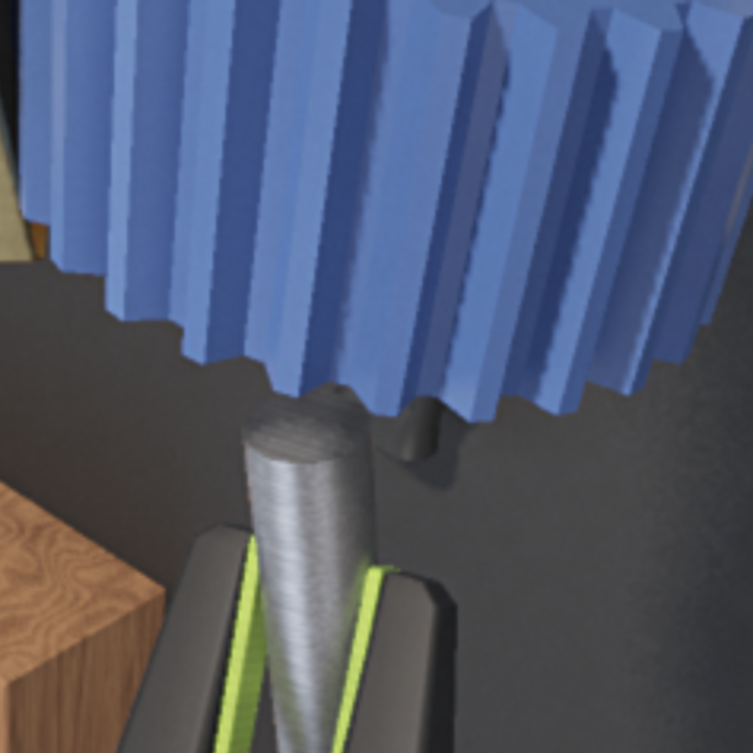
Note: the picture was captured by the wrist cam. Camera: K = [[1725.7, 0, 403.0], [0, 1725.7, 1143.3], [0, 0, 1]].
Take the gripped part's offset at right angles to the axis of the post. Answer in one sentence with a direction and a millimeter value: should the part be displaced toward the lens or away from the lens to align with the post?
It should be displaced 14 mm away from the lens.
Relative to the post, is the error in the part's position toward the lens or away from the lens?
Toward the lens
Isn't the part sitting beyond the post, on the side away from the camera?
No
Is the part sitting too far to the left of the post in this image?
No
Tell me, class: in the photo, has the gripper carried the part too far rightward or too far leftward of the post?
It has carried it too far rightward.
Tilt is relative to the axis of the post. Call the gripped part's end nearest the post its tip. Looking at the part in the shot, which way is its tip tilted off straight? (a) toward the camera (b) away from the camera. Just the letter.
b
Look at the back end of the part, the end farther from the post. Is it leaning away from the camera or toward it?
Toward it
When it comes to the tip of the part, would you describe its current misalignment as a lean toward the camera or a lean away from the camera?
Away
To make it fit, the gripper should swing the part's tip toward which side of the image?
Right
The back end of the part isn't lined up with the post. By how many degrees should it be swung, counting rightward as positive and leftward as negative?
-12°
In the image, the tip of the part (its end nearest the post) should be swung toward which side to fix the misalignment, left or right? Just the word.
right
